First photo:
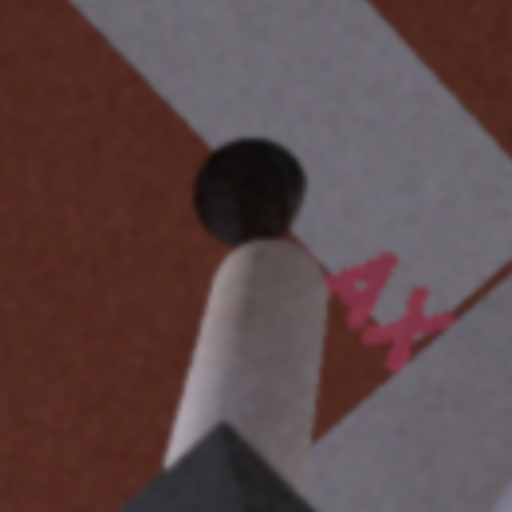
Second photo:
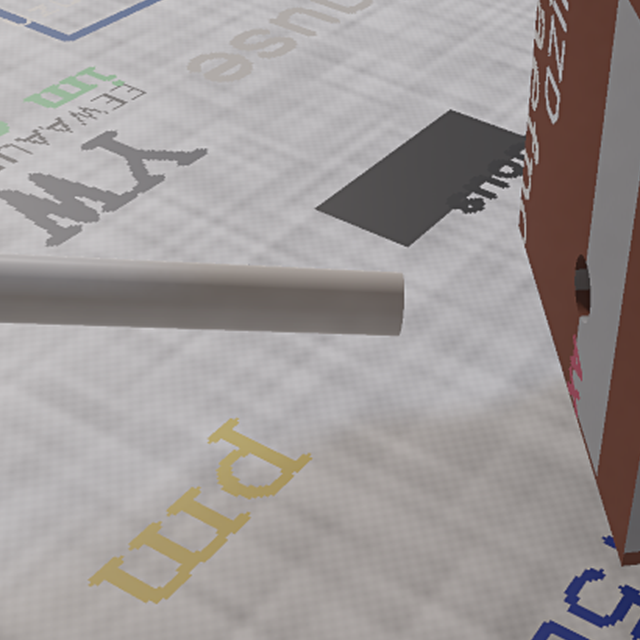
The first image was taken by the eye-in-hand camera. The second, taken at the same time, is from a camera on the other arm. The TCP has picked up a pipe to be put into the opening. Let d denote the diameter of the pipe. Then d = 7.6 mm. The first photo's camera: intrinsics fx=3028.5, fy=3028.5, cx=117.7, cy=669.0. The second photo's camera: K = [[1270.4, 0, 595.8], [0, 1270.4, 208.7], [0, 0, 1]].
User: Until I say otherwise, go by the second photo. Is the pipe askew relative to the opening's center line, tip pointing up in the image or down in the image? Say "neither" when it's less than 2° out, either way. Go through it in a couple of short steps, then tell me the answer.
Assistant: Tip at x=399, y=304
30 mm back along its center line: x=132, y=293
If it were straight, that would be at x=133, y=320
The difference has a component of 26.8 px up in the image
At about 8.88 px/mm, that's 26.8 / 8.88 = 3.0 mm
Its back end leans asin(3.0 / 30) = 6° that way, so its tip points down in the image
So: Down
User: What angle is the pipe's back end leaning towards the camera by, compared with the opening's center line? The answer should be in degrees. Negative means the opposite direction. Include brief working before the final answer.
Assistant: If it were straight, the pipe would be seen about 85° from end-on
It's seen about 82° from end-on
Its back end leans 85 - 82 = 3° towards the camera, so its tip points away from the camera
So: +3
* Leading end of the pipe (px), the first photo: x=270, y=296
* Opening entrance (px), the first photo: x=250, y=193
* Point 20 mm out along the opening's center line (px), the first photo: x=262, y=277
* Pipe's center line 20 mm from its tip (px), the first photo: x=254, y=378
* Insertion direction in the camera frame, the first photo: [0.00, -0.42, 0.91]
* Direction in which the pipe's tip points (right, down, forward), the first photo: [0.10, -0.36, 0.93]
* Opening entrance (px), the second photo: x=582, y=288
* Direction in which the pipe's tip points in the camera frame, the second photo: [0.96, 0.06, 0.28]
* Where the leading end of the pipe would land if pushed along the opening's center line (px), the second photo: x=581, y=293
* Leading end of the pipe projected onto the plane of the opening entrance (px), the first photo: x=257, y=201
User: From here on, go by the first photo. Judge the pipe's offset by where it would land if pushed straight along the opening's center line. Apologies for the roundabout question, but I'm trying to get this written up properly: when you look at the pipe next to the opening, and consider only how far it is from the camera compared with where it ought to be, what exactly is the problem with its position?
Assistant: It's too far from the camera
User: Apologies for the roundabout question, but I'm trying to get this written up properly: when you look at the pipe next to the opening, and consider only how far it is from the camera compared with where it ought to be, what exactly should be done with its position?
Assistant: Move it closer to the camera
